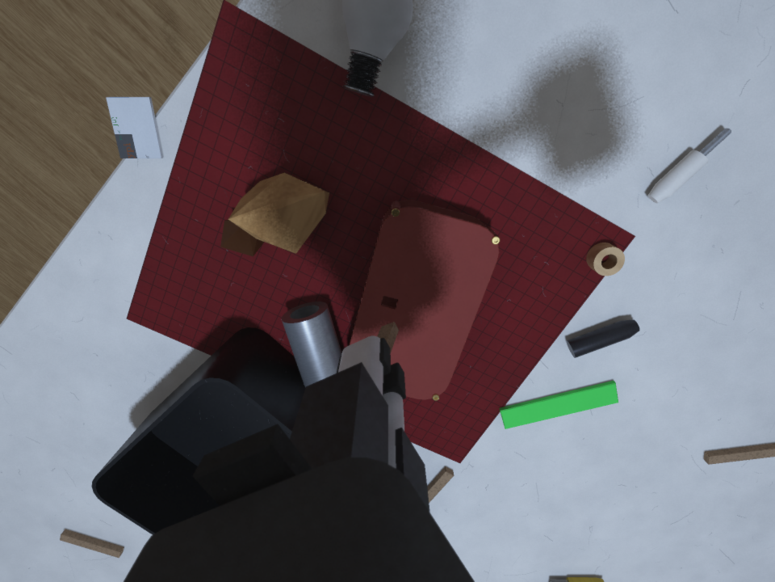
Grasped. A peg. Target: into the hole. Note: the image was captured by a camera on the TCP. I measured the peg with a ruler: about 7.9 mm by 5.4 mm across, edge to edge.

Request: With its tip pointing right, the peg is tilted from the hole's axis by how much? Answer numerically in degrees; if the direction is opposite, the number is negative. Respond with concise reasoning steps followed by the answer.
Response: Tip at (390, 328)
10 mm back along its center line: (386, 337)
If it were straight, that would be at (389, 337)
The difference has a component of 3.1 px left
At about 2.01 px/mm, that's 3.1 / 2.01 = 1.5 mm
Its back end leans asin(1.5 / 10) = 9° that way, so its tip points right
Answer: 9
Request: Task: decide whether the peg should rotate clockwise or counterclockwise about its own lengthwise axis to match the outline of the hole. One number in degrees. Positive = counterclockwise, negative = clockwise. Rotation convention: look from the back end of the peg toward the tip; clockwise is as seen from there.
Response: -42
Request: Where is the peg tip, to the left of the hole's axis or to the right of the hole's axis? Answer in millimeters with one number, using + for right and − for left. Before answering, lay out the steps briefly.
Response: Tip at (390, 328), hole at (389, 302)
Gap along the axis ≈ 30.7 mm
Pushed straight in, it lands at (391, 304)
Its miss has a component of 1.7 px right
Scale that way ≈ 1.7 px/mm
Offset = 1.7 / 1.7 = 1.0 mm
Answer: 1.0
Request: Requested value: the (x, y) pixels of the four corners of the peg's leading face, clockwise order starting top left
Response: (381, 326), (394, 321), (399, 330), (385, 335)
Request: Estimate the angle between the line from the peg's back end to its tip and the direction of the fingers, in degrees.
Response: 10°
